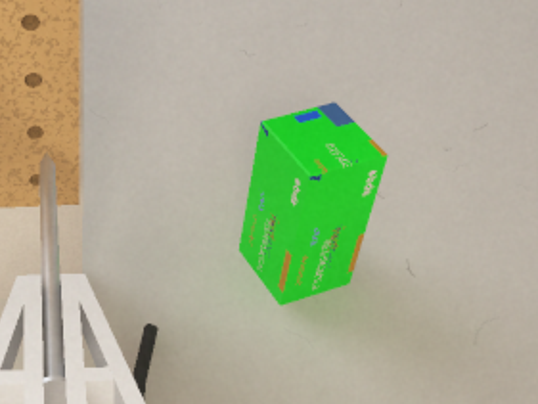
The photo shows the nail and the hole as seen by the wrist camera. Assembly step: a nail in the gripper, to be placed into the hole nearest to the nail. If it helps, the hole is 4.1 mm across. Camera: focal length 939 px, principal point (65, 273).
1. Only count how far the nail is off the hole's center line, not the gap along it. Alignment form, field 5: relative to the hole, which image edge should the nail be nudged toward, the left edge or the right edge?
Left edge
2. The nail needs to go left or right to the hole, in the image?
Left
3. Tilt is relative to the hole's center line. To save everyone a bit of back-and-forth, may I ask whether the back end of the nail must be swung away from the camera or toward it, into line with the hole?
Away
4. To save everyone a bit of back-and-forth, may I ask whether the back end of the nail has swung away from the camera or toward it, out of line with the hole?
Toward
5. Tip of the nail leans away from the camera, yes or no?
Yes
